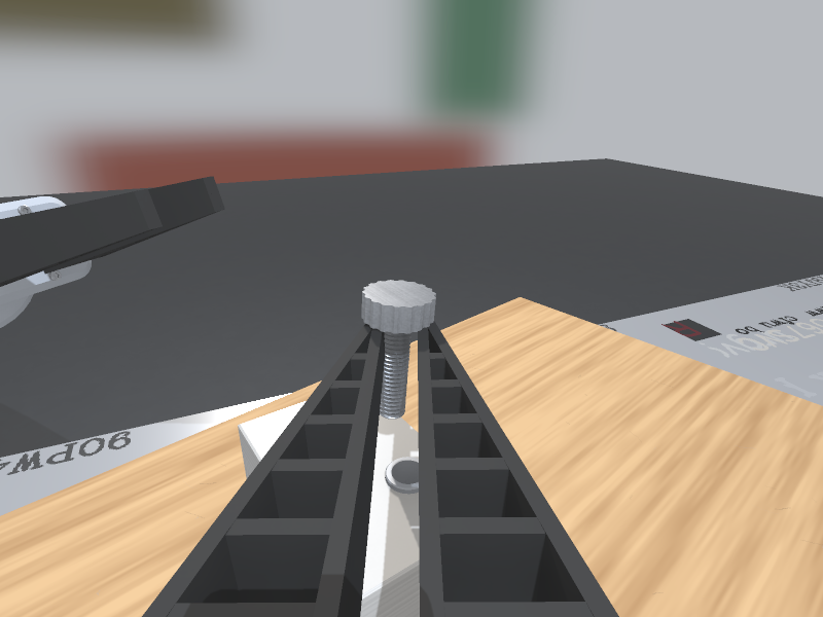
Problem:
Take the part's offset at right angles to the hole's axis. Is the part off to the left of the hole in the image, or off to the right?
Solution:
It's off to the left.

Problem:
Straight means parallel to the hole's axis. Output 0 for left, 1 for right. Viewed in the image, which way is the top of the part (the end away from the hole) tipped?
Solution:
1

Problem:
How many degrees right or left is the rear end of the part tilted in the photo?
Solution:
4° right.

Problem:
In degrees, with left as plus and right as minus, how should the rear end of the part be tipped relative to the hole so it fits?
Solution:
+4°

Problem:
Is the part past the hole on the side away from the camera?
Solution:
Yes
